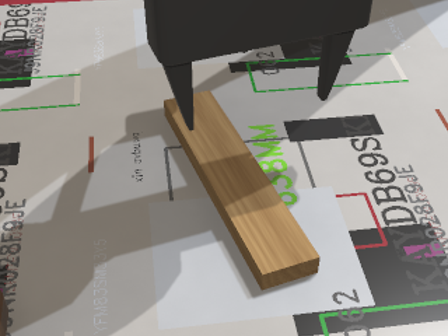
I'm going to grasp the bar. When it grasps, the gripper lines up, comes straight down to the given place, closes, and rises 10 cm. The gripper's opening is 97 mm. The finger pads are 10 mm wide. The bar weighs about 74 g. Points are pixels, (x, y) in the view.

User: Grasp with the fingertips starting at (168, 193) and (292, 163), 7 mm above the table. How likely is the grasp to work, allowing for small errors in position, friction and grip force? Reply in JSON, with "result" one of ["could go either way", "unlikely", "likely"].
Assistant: {"result": "likely"}
